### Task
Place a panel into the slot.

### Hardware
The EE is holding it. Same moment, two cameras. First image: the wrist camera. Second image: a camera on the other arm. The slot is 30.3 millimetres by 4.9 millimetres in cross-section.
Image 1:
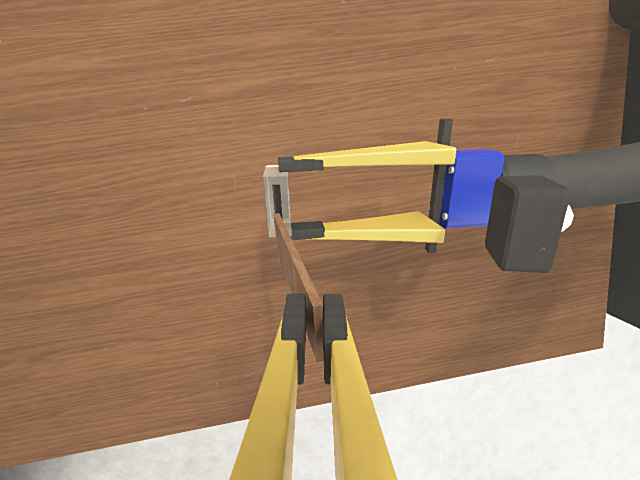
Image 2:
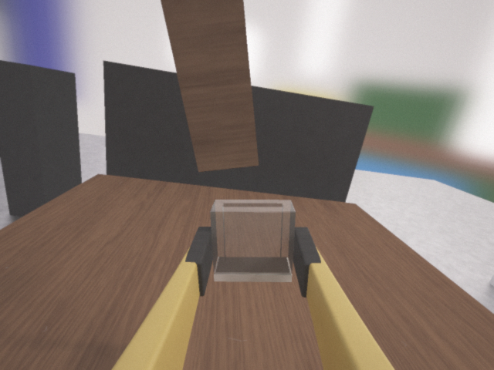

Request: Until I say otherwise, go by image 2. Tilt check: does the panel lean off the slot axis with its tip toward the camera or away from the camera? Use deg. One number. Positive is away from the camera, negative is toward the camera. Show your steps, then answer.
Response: If it were straight, the panel would be seen about 76° from end-on
It's seen about 66° from end-on
Its tail end leans 76 - 66 = 10° toward the camera, so its tip points away from the camera
Answer: 10
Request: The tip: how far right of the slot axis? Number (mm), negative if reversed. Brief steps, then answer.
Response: Tip at [228, 167], slot at [252, 205]
Gap along the axis ≈ 19.7 mm
Pushed straight in, it lands at [229, 205]
Its miss has a component of 22.8 px left
Scale that way ≈ 1.97 px/mm
Offset = 22.8 / 1.97 = 11.6 mm
Answer: -11.6
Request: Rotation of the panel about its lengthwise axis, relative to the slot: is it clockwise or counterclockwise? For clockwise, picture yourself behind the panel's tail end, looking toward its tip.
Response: Counterclockwise
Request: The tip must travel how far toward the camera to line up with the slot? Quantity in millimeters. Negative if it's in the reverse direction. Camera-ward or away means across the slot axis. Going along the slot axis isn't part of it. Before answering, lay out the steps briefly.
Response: Image 2: tip at [228, 167], slot at [252, 205]
Image 1: tip at [278, 235], slot at [277, 207]
Let g be the gap along the axis, d the offset away from image 2's camera, and s the offset to the right in image 2
s ≈ -11.6 mm
In image 2 it looks 18.2 mm out along the axis: 0.92 g + 0.38 d + 0.02 s = 18.2
In image 1 it looks 1.3 mm across the axis (right is positive): -0.99 d - 0.17 s = 1.3
Solving: g = 19.8 mm, d = 0.7 mm
Answer: 0.7
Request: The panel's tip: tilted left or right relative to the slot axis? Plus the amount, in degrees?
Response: Right, 6°
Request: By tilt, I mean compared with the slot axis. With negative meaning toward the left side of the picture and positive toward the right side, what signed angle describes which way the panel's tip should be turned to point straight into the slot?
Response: -6°
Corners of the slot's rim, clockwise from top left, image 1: [272, 184], [280, 184], [283, 229], [275, 229]
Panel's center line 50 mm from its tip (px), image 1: [297, 281]
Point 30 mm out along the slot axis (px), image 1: [277, 223]
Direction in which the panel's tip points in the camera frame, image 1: [-0.29, -0.45, 0.85]
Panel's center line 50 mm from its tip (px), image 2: [210, 50]
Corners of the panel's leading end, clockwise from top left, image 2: [199, 169], [258, 162], [258, 165], [198, 172]
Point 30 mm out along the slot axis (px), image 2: [252, 146]
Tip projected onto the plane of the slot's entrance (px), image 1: [279, 224]
